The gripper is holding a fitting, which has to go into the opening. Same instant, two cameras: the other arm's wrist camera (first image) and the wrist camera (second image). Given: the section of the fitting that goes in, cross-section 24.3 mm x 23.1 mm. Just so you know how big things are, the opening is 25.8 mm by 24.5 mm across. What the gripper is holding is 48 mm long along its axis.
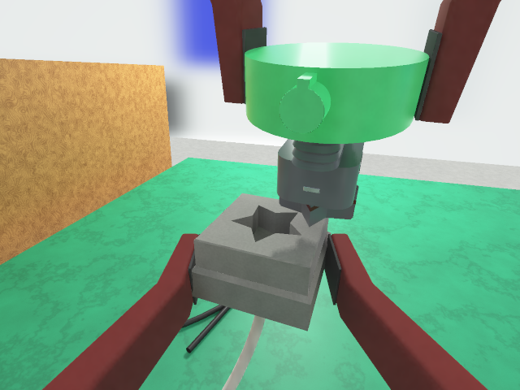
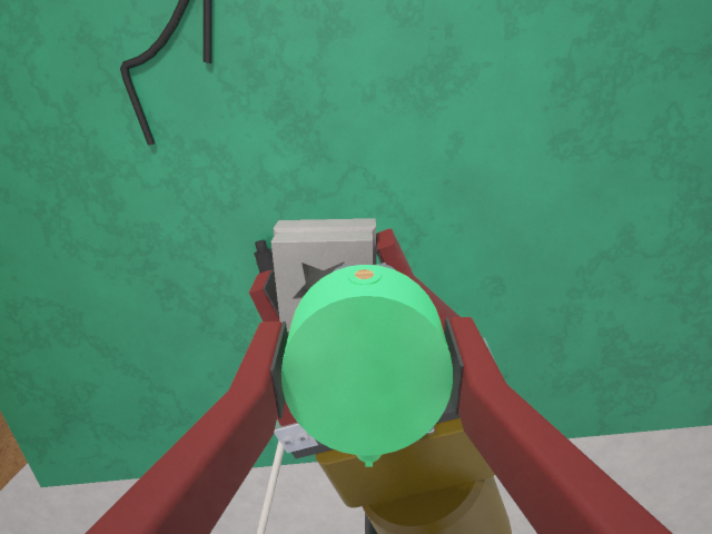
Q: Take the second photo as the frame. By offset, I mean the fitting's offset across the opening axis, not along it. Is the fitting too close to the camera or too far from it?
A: Too close
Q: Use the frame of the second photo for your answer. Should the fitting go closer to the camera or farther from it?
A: Farther
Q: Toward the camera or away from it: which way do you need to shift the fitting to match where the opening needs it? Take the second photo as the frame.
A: Away
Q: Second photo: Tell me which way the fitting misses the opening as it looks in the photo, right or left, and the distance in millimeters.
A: Right, 15 millimeters
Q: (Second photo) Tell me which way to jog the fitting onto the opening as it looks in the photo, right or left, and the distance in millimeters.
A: Left, 15 millimeters
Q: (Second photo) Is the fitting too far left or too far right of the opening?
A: right
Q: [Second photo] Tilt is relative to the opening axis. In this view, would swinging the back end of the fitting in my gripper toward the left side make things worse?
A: No
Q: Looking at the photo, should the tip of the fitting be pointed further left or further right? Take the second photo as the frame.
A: It should be pointed further right.
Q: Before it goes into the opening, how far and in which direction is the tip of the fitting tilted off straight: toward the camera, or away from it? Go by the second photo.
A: 6° toward the camera
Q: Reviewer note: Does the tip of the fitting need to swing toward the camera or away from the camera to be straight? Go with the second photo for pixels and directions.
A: The tip needs to swing 6° away from the camera.
